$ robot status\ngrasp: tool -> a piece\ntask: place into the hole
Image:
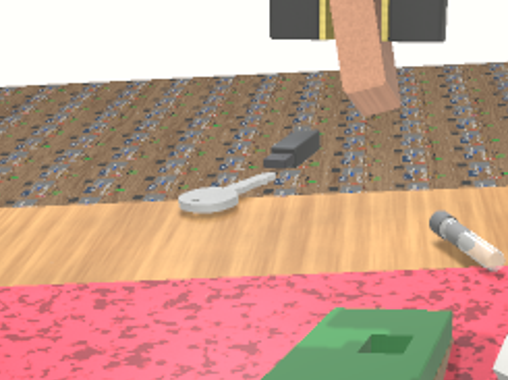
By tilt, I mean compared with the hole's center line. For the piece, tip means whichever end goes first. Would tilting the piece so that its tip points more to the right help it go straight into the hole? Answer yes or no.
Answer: no
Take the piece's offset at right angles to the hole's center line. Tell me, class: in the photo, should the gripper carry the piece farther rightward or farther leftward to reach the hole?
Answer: It should carry it farther rightward.
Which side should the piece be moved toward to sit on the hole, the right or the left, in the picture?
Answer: right
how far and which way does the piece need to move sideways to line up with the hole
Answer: 3.6 mm right
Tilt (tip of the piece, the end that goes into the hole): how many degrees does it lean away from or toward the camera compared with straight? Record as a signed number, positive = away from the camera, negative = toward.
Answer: -20°
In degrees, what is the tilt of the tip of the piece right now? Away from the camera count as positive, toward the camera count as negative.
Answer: -20°
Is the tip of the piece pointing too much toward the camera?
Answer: Yes
